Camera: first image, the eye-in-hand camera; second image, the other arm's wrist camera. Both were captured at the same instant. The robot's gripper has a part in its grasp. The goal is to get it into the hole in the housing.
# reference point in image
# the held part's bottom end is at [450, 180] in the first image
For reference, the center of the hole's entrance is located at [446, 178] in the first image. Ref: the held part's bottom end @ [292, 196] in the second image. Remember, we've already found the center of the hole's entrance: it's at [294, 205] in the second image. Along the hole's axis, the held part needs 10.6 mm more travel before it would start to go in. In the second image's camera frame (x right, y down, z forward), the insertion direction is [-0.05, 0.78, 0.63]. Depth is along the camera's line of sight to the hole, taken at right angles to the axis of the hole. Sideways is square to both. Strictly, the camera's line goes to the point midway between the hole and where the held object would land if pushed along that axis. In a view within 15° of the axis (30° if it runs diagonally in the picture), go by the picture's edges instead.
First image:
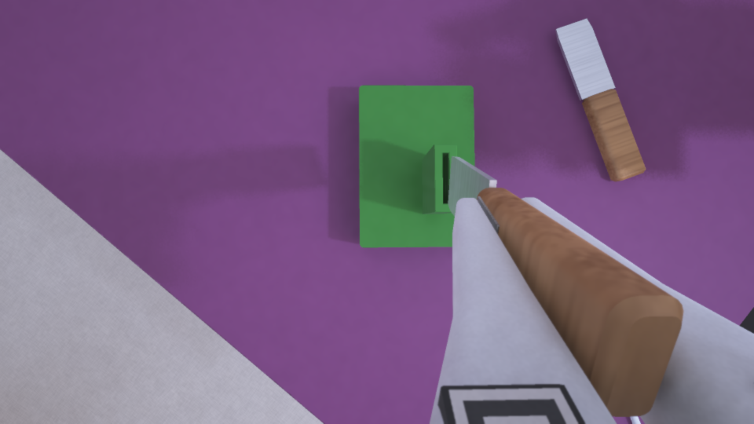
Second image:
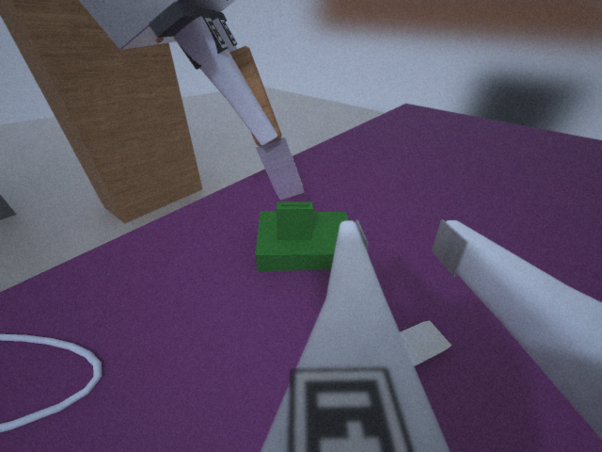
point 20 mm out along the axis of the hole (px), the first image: [455, 172]
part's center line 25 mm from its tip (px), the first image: [464, 194]
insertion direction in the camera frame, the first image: [-0.02, 0.03, 1.00]
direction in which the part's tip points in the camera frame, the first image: [-0.01, -0.32, 0.95]
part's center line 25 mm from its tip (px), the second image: [283, 173]
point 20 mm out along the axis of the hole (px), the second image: [295, 187]
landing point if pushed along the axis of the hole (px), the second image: [292, 205]
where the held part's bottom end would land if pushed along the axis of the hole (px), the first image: [445, 183]

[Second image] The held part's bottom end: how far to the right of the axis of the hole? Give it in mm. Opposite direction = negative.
-2.9

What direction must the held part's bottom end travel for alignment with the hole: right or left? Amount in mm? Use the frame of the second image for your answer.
2.9 mm right

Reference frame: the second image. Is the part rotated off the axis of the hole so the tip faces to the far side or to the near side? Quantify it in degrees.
1° to the far side

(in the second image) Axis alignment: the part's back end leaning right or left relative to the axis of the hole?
left

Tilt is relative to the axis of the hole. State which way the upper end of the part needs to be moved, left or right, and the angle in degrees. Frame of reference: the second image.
Right, 21 degrees

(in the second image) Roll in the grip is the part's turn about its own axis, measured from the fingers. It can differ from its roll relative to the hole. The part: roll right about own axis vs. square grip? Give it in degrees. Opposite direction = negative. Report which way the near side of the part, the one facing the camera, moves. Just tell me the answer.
0

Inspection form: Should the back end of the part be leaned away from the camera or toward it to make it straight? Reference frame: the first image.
The back end should be leaned 11° away from the camera.
